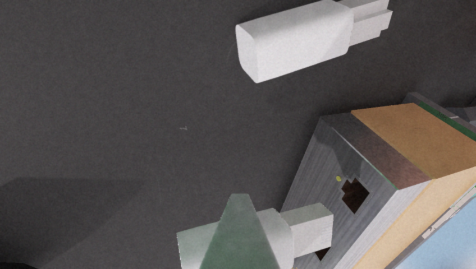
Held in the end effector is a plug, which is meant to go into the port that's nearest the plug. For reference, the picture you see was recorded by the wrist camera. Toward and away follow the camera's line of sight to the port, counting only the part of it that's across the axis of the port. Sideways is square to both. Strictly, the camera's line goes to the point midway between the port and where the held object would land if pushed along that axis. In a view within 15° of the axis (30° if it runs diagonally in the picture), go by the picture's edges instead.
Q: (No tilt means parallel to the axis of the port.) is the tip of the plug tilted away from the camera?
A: no
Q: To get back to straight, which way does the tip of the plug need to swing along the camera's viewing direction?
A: Away from the camera
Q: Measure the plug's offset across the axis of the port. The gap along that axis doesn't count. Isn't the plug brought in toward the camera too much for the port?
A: Yes
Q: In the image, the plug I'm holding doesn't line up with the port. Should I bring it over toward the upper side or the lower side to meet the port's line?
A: upper
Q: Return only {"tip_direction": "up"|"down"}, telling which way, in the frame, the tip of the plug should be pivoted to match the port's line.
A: {"tip_direction": "up"}
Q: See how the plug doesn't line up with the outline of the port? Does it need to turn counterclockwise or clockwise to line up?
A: clockwise
